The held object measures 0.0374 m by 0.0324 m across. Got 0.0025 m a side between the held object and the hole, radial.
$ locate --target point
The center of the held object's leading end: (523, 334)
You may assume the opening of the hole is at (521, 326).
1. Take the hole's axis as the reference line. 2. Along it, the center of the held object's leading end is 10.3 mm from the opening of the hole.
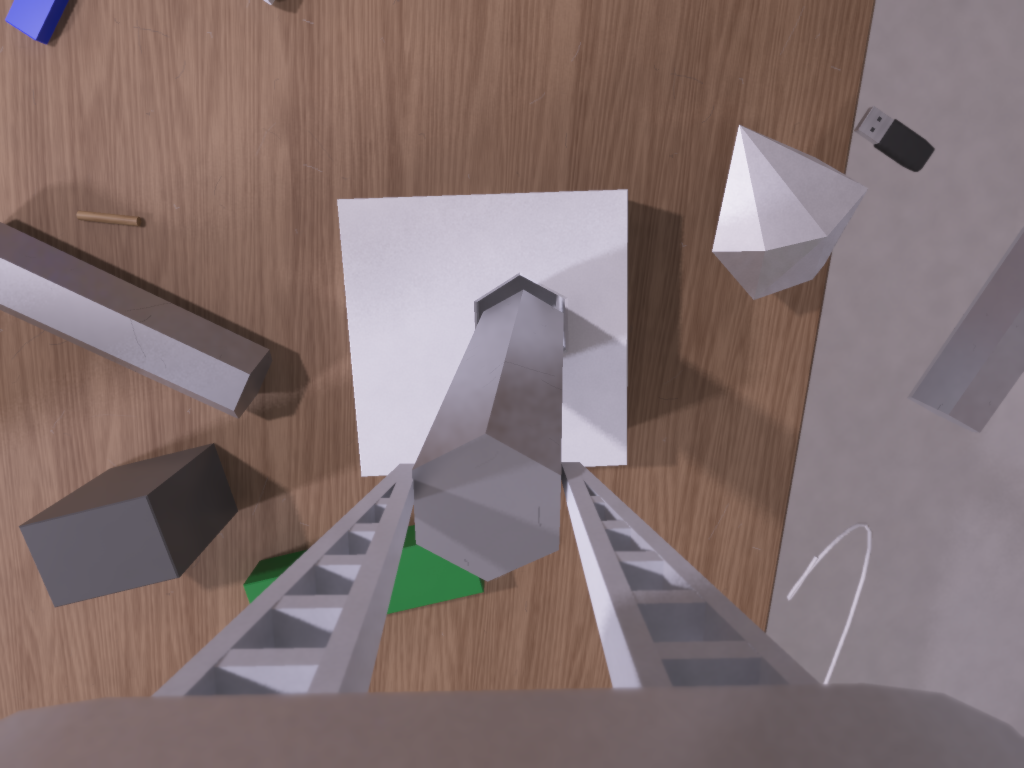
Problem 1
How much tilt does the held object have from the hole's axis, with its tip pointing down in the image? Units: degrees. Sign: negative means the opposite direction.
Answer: -8
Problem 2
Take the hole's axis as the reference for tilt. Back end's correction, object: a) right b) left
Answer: a
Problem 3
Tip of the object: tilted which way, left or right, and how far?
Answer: 6° to the right
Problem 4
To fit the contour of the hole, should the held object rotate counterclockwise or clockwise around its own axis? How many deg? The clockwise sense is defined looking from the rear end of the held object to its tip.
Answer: 2° counterclockwise
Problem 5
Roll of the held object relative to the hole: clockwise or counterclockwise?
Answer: Clockwise
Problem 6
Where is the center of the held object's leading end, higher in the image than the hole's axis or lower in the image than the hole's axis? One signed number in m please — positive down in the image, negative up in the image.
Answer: 0.0018
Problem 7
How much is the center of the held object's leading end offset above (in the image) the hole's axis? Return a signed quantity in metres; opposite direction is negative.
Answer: -0.0018
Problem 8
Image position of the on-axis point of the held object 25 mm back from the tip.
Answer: (519, 353)
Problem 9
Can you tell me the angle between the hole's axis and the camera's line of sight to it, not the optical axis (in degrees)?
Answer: 9
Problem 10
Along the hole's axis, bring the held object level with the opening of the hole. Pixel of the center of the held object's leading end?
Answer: (521, 330)
